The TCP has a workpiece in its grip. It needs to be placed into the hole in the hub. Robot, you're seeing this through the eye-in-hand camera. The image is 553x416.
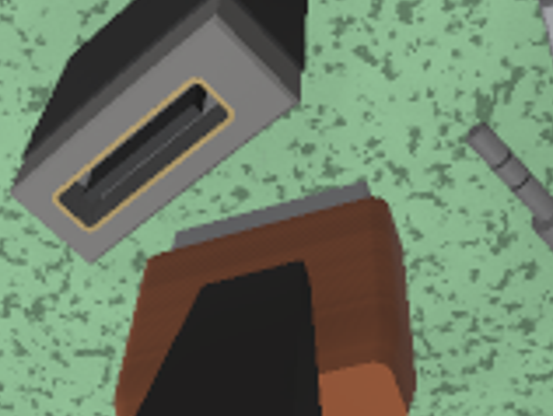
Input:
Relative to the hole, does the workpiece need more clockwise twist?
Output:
No.
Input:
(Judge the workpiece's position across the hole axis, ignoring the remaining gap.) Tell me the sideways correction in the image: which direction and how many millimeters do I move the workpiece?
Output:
Left, 24.5 mm
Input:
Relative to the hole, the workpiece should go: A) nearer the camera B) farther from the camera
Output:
A
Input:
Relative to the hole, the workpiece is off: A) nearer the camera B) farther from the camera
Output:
B
